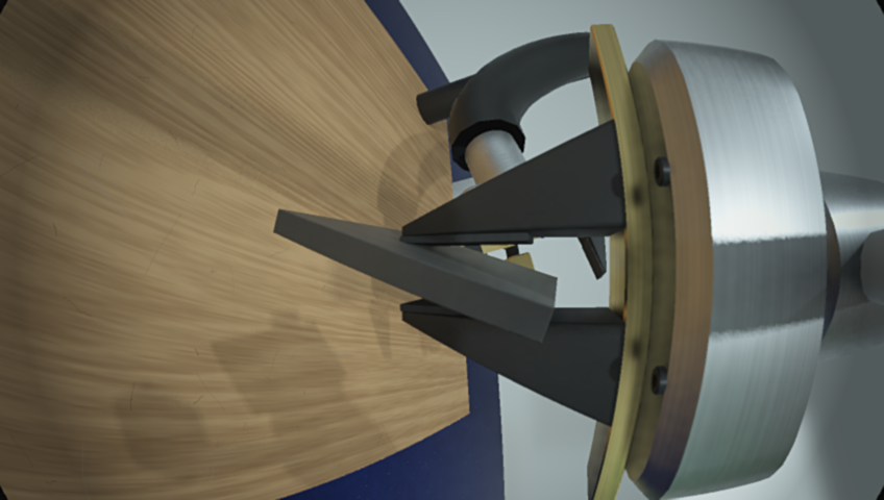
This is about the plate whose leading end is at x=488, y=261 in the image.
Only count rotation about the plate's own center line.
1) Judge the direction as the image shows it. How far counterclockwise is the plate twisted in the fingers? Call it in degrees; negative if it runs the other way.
-18
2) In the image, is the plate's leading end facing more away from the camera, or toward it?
away
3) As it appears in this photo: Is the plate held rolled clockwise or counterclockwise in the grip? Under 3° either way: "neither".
clockwise
